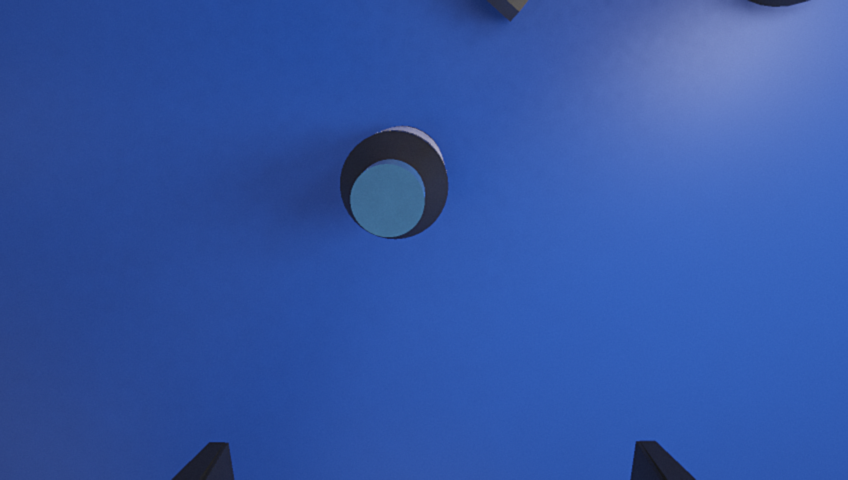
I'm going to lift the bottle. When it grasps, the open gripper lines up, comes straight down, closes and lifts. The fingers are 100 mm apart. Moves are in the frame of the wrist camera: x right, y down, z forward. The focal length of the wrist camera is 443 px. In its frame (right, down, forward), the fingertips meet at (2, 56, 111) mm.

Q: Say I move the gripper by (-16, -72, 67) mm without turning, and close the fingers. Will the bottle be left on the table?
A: No.

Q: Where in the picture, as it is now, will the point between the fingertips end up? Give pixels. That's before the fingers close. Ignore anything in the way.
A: (387, 198)

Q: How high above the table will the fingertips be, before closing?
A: 102 mm

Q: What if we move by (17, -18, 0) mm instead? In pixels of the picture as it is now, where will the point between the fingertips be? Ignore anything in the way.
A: (501, 392)

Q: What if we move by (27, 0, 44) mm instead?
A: (506, 398)

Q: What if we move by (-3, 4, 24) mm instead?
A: (421, 436)
